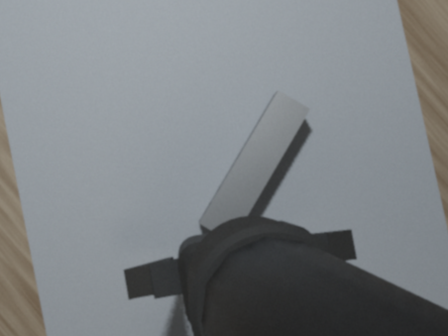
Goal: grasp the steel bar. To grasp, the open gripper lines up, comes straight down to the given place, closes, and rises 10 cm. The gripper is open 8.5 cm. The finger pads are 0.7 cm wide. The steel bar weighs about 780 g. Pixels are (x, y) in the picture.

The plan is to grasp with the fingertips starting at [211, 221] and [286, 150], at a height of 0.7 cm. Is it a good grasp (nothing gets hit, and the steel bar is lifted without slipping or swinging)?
No.
